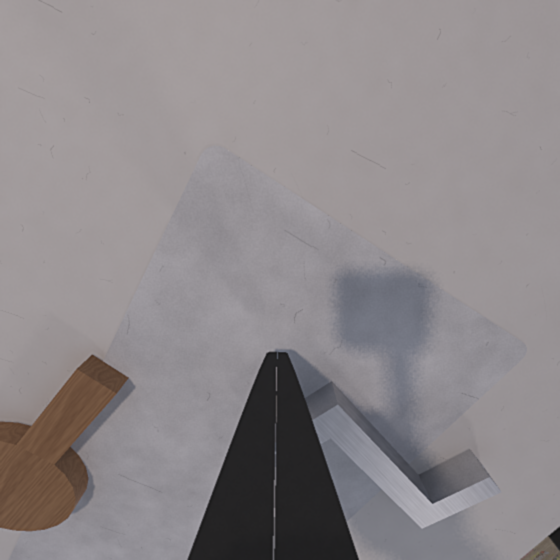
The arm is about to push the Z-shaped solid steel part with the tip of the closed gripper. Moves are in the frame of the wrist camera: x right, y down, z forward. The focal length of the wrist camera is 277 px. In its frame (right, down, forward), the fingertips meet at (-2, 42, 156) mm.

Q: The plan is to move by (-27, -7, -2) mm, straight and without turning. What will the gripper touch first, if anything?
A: Nothing

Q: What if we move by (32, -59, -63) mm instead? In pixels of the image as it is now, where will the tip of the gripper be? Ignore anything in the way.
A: (370, 229)
